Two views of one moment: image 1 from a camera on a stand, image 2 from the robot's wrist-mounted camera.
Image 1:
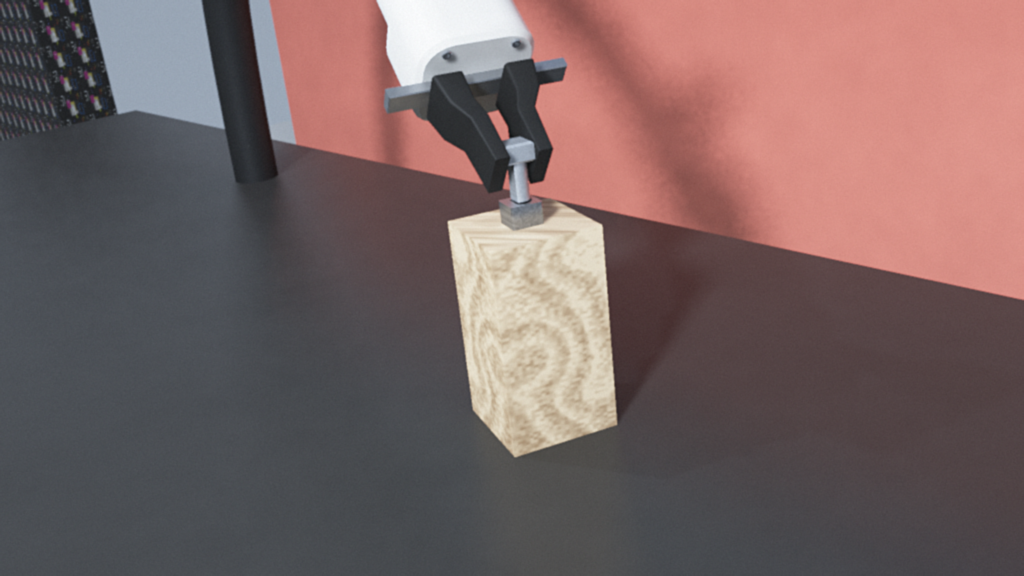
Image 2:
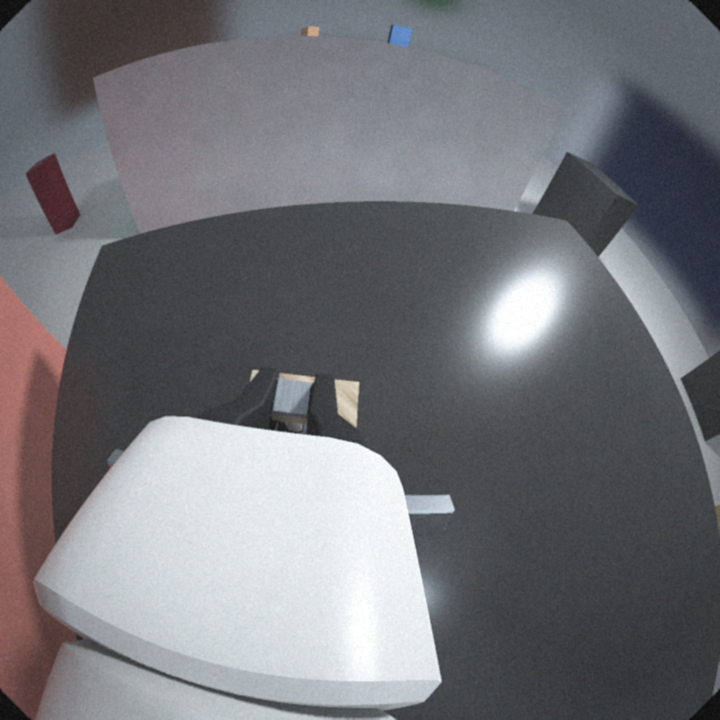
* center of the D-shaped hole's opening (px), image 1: (520, 200)
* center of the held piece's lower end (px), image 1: (519, 200)
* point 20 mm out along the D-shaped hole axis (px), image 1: (515, 158)
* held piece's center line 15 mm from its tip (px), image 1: (516, 168)
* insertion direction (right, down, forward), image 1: [0.11, 0.92, 0.37]
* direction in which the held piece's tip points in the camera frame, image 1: [0.11, 0.92, 0.37]
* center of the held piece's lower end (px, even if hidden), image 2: (296, 421)
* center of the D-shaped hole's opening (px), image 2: (296, 421)
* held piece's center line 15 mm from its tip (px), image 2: (294, 409)
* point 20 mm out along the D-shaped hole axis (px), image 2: (293, 404)
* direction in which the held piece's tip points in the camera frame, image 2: [-0.14, 0.49, 0.86]
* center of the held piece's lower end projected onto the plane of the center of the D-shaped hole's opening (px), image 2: (296, 421)
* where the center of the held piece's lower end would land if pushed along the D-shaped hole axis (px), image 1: (520, 200)
